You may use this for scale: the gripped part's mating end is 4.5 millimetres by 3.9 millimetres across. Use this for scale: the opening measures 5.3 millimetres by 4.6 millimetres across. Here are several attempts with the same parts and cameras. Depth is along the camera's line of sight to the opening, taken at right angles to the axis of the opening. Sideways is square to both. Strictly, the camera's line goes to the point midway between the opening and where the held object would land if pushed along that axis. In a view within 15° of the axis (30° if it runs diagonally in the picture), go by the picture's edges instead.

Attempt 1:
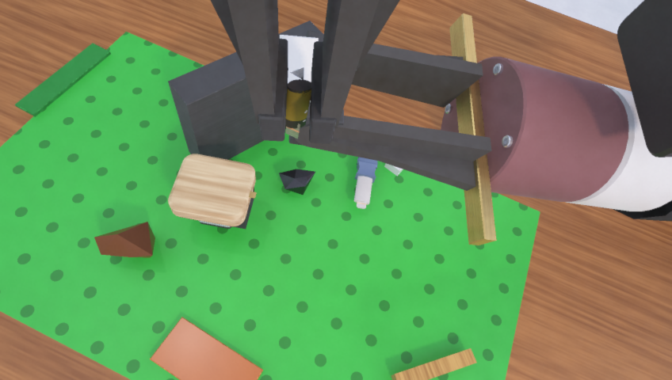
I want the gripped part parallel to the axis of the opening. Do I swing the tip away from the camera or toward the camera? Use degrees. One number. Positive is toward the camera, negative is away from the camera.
-4

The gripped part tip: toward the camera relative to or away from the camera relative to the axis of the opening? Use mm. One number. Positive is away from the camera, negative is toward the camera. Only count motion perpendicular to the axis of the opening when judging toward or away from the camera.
-23.6
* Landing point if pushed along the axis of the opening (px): (293, 133)
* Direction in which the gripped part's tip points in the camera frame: [-0.16, 0.37, 0.91]

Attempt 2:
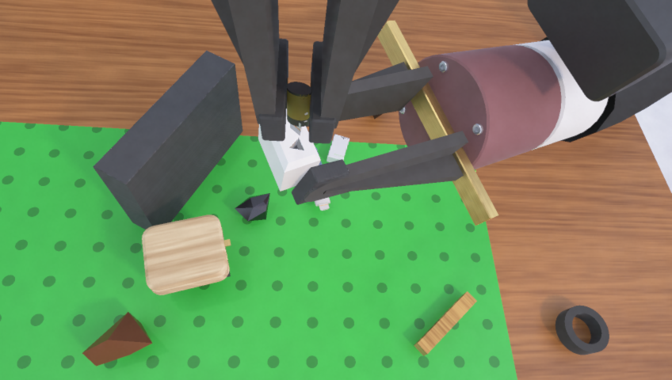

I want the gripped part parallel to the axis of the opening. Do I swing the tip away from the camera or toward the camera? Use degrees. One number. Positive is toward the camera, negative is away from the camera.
3

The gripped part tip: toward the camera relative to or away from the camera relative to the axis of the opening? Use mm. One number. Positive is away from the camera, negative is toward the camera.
0.5
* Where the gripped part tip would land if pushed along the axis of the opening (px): (294, 143)
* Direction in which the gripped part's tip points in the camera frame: [-0.10, 0.29, 0.95]

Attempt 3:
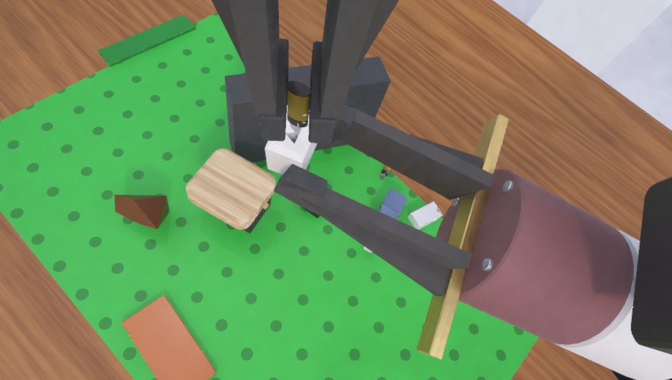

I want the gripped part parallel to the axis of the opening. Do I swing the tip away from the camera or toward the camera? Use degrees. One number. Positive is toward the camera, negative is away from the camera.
0

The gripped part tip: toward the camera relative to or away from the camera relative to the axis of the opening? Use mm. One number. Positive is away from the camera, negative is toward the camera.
-1.0
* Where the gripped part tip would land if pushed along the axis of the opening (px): (296, 138)
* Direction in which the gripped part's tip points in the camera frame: [-0.10, 0.29, 0.95]

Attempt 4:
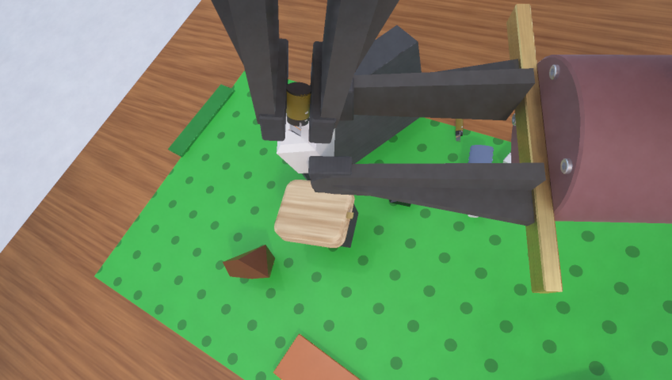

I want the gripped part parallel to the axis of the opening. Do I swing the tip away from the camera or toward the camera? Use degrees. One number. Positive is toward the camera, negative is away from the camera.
13

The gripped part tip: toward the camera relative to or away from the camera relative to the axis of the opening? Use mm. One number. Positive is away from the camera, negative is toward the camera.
-1.2
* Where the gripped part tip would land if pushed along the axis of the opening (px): (298, 131)
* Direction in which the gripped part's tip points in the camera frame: [-0.10, 0.29, 0.95]

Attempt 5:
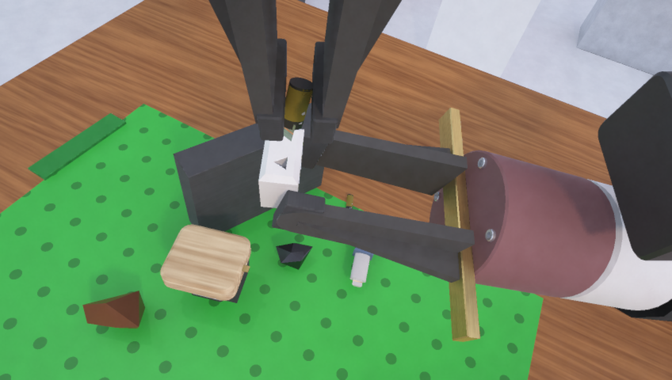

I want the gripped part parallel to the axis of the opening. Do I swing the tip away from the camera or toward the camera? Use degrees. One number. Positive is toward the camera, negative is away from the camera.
1

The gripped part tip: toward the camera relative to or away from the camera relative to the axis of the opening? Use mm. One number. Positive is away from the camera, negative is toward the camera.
1.2
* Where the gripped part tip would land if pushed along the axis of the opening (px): (287, 160)
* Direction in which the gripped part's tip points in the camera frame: [-0.24, 0.42, 0.88]

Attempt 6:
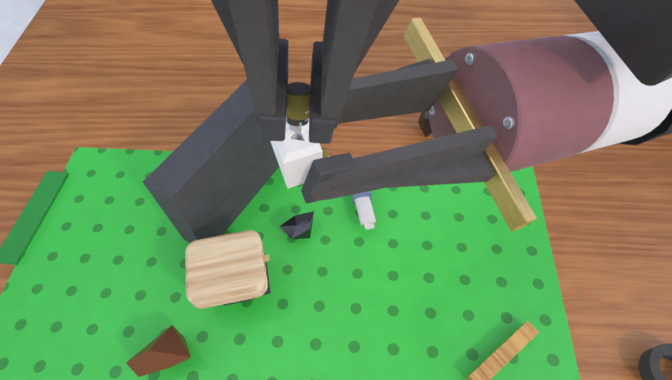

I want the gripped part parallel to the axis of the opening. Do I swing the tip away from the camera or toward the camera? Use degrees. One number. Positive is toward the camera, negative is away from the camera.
6

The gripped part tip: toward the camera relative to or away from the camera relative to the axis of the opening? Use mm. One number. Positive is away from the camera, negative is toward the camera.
0.1
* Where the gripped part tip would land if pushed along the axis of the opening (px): (297, 135)
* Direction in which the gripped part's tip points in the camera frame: [-0.10, 0.29, 0.95]

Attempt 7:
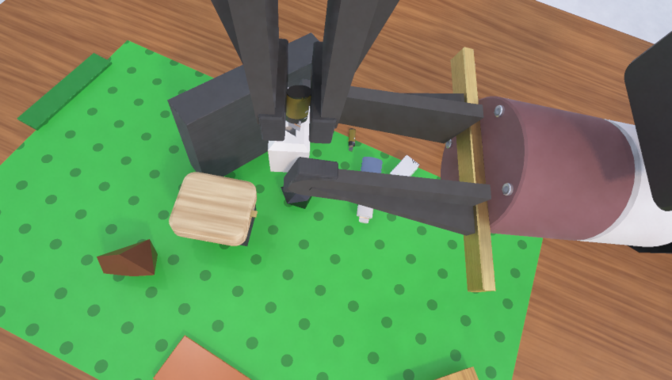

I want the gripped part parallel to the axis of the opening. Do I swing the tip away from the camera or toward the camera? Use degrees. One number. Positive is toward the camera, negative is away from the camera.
5

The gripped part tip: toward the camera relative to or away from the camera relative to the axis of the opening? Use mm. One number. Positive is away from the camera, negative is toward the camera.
0.0
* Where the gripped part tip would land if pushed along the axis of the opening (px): (295, 129)
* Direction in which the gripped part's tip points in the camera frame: [-0.13, 0.20, 0.97]

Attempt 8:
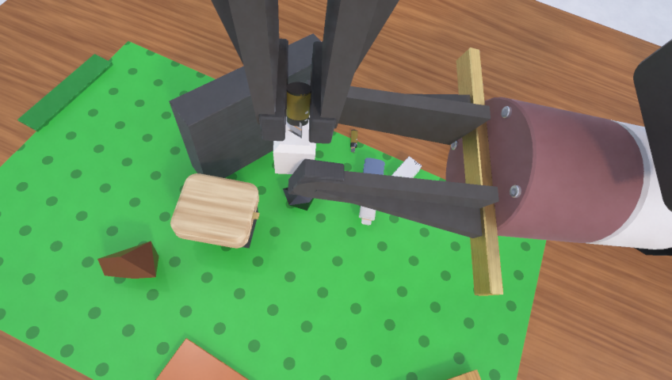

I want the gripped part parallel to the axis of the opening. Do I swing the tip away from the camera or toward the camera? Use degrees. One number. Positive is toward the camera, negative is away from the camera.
0

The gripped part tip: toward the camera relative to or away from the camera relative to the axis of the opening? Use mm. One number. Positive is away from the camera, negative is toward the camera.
0.0
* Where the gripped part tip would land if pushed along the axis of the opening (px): (297, 130)
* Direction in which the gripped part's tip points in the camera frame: [-0.10, 0.29, 0.95]
